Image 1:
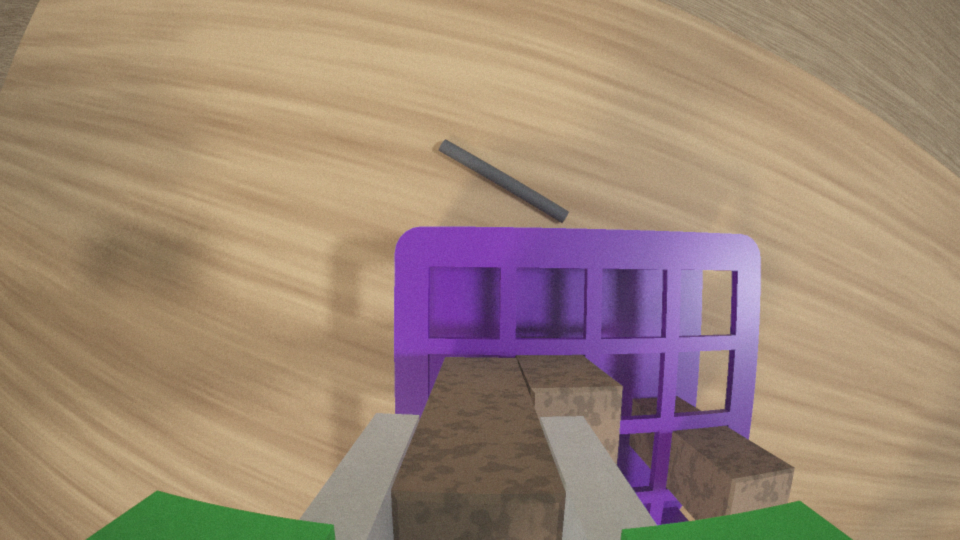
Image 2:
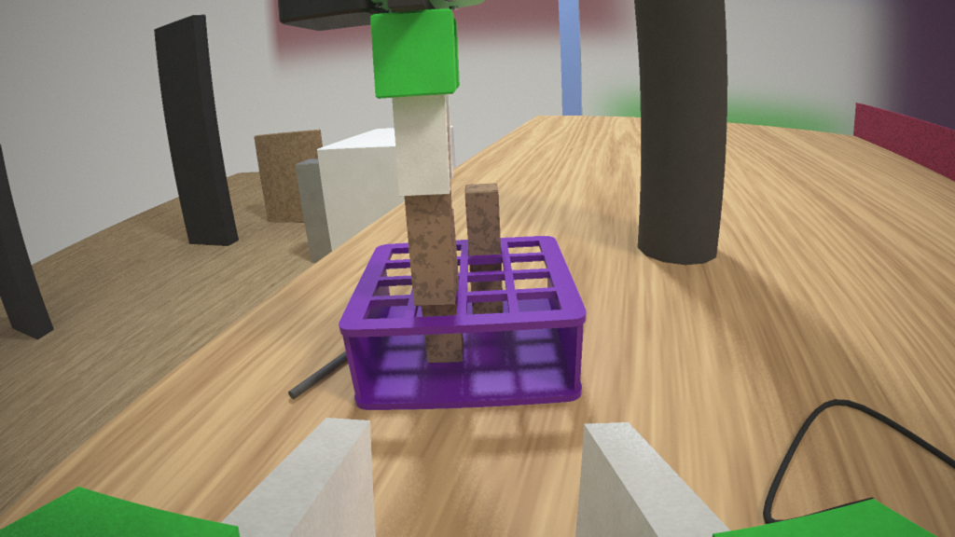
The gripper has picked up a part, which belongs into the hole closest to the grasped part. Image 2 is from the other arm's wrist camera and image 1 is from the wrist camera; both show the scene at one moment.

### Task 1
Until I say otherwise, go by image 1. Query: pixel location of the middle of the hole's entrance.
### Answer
[463, 389]
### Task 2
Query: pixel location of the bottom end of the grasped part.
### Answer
[480, 390]
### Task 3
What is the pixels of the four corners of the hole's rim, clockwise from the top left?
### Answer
[427, 353], [499, 354], [498, 423], [428, 421]
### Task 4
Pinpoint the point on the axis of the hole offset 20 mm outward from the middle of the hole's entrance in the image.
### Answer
[460, 407]
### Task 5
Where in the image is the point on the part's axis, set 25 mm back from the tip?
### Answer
[479, 416]
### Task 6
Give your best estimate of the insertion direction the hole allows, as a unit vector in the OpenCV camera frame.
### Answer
[0.00, 0.01, 1.00]
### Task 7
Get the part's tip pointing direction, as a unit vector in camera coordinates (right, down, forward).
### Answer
[0.00, -0.01, 1.00]
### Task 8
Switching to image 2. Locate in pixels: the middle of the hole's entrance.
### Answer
[436, 306]
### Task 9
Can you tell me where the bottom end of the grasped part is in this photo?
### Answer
[436, 297]
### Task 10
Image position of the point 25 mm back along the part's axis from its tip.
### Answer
[432, 252]
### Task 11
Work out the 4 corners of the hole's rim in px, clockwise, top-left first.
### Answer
[417, 298], [457, 296], [456, 315], [413, 317]
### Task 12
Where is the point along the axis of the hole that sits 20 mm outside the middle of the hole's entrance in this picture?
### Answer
[432, 270]
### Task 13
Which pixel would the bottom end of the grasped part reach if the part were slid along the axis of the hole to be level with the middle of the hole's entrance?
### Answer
[436, 301]
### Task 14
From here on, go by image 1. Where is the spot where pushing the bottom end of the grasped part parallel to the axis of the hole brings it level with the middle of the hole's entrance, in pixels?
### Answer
[480, 388]
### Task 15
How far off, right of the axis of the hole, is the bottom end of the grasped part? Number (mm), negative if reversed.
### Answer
5
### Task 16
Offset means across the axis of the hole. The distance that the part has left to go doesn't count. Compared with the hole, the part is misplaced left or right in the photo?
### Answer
Right
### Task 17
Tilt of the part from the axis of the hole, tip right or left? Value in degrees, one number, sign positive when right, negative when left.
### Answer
0.1
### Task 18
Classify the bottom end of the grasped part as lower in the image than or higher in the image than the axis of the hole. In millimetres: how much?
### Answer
0 mm
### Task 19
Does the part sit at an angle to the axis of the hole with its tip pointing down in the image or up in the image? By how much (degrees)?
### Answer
1.1° up
